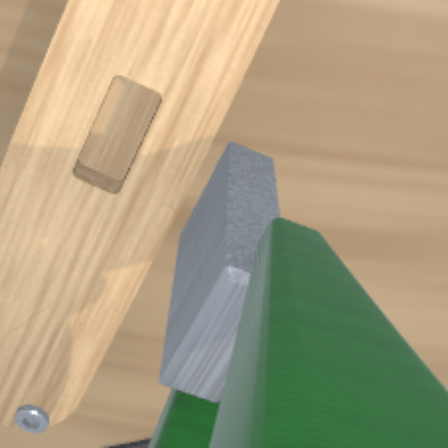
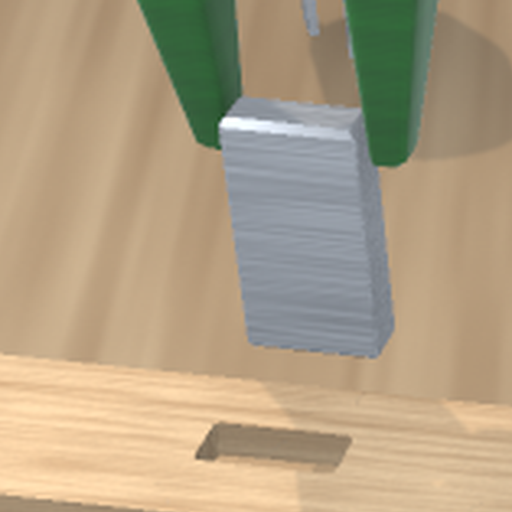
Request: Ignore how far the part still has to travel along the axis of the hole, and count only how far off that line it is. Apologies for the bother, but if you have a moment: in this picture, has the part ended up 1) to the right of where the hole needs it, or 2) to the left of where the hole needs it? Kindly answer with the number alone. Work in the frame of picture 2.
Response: 1
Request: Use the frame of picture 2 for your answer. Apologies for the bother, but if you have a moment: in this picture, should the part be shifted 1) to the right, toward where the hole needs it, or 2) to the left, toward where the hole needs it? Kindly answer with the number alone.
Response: 2
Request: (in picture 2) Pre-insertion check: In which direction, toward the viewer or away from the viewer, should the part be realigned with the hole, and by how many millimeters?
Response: Toward the viewer, 14.4 mm
